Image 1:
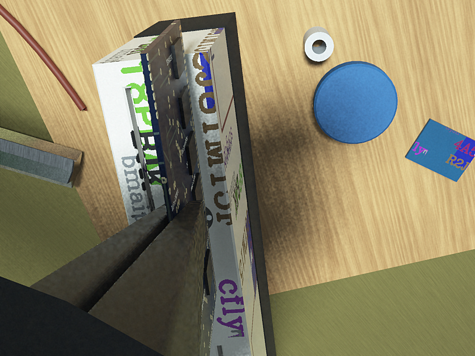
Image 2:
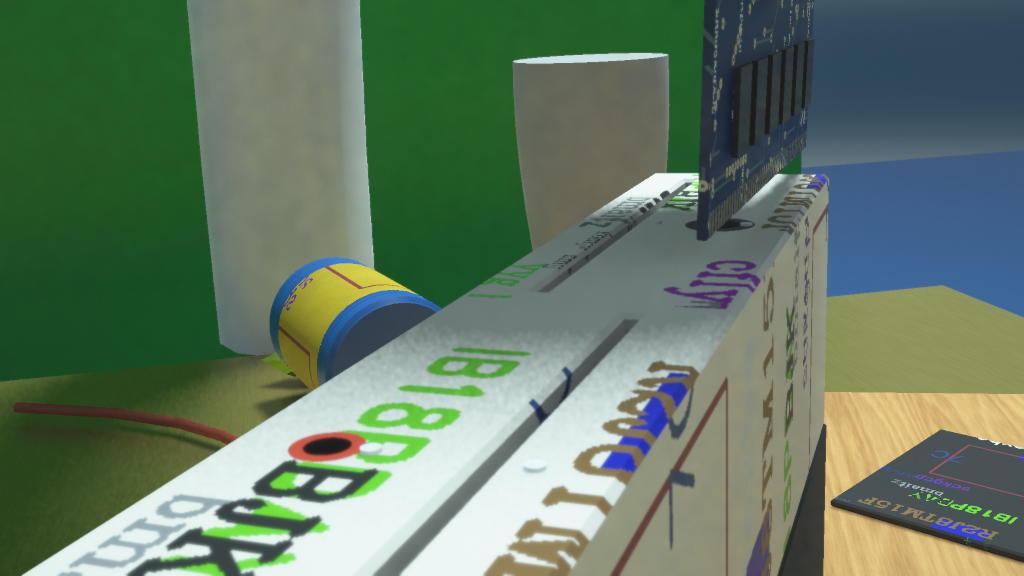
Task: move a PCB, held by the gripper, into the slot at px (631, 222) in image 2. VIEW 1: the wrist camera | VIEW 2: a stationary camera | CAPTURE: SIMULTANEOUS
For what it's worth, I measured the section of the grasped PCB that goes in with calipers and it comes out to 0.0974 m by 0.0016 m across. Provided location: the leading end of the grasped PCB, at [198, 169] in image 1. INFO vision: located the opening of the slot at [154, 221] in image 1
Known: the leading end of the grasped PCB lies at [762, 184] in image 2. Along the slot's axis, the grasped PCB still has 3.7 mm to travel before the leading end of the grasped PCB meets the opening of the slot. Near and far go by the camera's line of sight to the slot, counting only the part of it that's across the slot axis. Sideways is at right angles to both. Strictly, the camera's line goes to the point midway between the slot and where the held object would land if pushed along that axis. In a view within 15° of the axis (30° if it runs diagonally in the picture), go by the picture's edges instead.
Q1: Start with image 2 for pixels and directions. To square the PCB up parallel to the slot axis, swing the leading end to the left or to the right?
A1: Right

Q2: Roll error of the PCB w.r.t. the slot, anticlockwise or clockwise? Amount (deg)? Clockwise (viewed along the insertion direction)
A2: Clockwise, 1.5°

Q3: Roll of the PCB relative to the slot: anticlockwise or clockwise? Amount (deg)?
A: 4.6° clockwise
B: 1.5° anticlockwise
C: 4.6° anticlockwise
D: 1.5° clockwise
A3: D

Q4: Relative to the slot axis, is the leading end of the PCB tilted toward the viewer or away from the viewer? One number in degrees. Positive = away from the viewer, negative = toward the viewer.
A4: 1.1

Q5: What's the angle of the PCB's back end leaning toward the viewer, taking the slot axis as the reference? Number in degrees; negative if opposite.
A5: 1.1

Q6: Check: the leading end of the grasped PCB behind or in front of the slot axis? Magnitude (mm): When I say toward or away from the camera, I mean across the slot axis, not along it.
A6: Behind, 16 mm

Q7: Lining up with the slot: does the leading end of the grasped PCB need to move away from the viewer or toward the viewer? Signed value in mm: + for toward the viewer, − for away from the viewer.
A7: 16
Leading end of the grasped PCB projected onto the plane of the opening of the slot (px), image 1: [199, 165]
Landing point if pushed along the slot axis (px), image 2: [762, 204]
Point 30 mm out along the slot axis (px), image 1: [133, 267]
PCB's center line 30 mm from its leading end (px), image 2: [770, 16]
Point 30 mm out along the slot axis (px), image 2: [627, 47]
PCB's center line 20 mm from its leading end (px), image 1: [191, 195]
